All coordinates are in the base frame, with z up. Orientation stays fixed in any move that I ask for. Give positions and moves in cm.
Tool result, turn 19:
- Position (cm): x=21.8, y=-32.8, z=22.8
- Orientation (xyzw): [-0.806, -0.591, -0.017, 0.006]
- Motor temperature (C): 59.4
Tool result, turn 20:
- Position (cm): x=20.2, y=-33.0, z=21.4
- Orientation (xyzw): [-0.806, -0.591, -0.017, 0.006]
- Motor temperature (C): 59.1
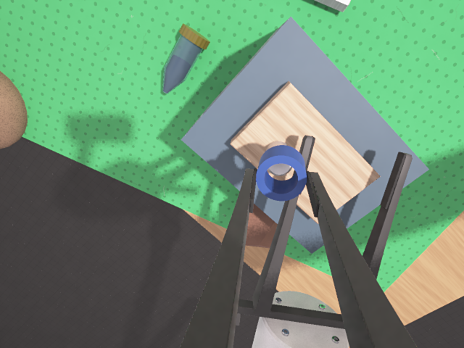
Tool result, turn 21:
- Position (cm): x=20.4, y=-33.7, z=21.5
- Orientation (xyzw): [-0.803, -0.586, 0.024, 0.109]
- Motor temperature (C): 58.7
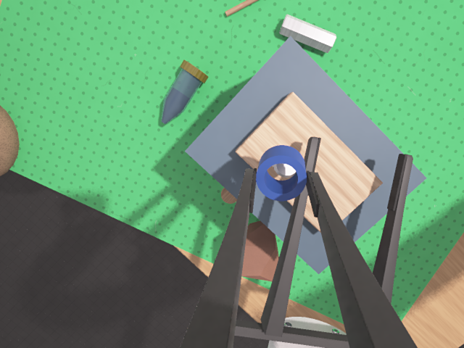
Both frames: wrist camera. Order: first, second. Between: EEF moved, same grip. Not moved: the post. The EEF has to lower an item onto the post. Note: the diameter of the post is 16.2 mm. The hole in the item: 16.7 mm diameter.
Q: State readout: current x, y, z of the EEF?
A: x=20.4, y=-33.7, z=21.5
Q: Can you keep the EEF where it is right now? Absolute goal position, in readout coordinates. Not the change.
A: x=20.4, y=-33.7, z=21.5
